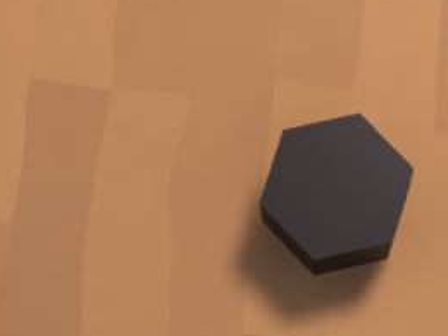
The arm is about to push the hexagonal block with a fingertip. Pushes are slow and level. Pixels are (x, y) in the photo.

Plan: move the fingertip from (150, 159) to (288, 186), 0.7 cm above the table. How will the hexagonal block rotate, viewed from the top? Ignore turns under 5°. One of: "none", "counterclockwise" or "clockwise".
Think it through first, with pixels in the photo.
In the photo, it goes mostly right.
The center of mass is at (336, 195).
The push's line passes through the center of mass.
Pushing right, through the center of mass, slides it with almost no turn.
Answer: none
